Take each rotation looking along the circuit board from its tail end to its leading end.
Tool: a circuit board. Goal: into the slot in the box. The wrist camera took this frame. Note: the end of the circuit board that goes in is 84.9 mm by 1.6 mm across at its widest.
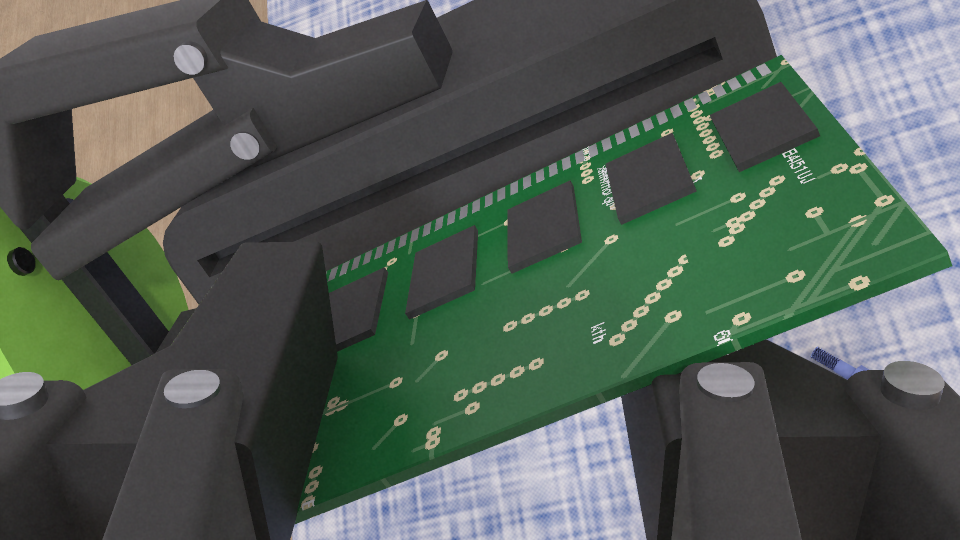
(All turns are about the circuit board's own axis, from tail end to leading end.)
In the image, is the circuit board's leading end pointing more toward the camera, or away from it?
Away

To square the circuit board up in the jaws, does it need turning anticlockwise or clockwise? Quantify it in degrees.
Clockwise, 26°

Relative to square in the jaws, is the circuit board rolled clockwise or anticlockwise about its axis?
Anticlockwise
